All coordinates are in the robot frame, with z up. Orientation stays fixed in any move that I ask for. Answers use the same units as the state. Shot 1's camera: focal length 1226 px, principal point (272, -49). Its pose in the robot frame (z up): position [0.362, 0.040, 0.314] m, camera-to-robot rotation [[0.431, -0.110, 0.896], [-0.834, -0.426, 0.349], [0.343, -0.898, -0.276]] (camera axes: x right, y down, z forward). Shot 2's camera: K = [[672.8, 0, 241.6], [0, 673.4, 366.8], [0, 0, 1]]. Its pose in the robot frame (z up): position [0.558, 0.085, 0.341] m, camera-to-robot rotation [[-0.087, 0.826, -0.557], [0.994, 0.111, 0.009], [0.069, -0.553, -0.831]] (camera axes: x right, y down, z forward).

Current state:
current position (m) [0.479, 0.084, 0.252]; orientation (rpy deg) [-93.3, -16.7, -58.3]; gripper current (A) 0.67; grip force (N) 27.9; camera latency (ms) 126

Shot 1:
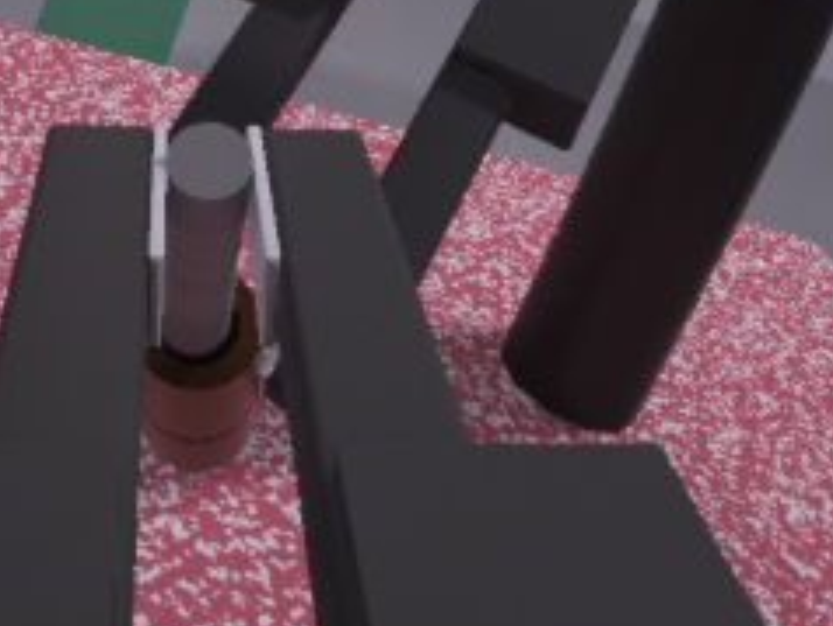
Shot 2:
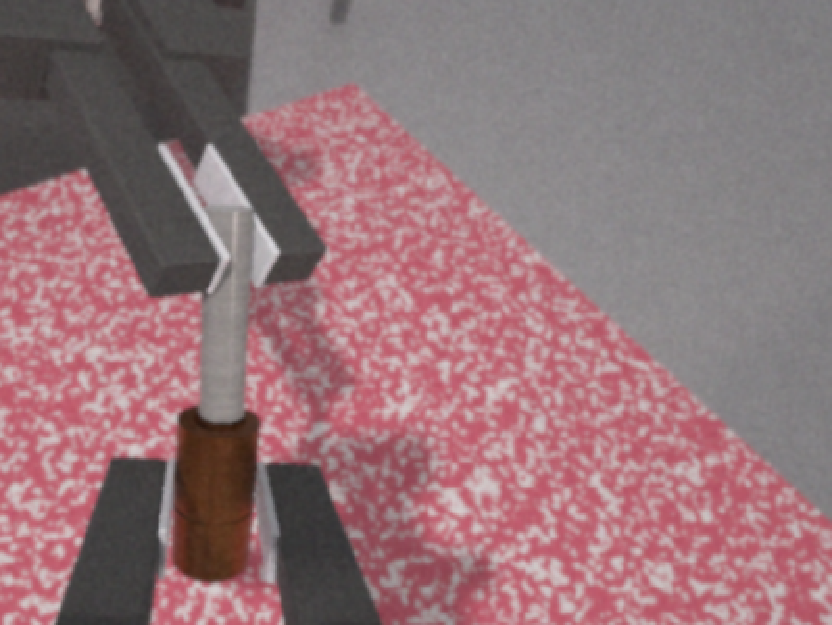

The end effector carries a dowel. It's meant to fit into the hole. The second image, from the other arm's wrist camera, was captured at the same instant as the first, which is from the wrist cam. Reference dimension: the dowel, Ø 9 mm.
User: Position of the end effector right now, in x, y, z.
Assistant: [0.479, 0.084, 0.252]

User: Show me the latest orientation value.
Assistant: [-93.3, -16.7, -58.3]
